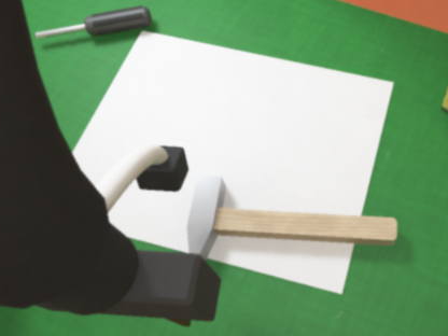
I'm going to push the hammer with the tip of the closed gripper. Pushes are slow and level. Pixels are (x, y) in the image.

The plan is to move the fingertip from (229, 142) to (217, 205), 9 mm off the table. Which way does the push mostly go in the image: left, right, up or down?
down

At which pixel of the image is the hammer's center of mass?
(216, 217)

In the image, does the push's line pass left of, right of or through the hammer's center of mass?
Through it

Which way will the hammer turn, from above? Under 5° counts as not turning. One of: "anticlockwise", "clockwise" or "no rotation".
no rotation
